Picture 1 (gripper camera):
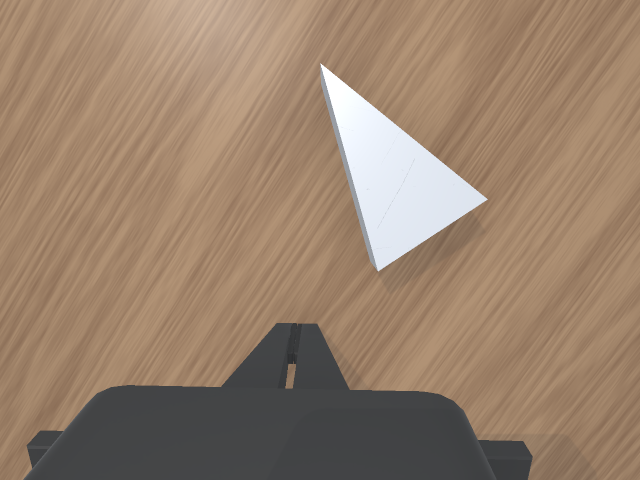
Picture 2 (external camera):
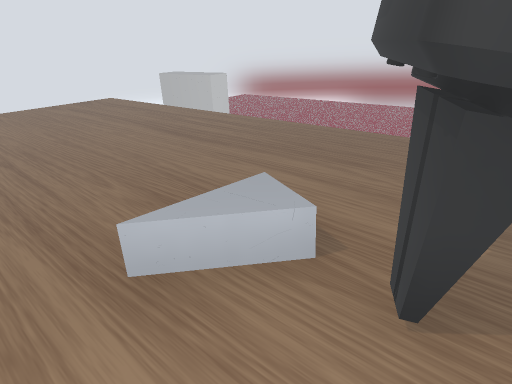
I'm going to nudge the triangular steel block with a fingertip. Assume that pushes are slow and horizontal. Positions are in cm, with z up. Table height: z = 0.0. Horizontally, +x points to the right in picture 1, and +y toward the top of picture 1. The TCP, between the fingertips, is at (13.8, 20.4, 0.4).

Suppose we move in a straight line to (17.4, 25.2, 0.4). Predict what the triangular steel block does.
It slides, and turns counterclockwise by about 25° (seen from above).

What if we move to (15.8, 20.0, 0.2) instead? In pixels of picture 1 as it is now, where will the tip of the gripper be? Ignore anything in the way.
(345, 336)

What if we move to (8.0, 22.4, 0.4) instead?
(158, 282)
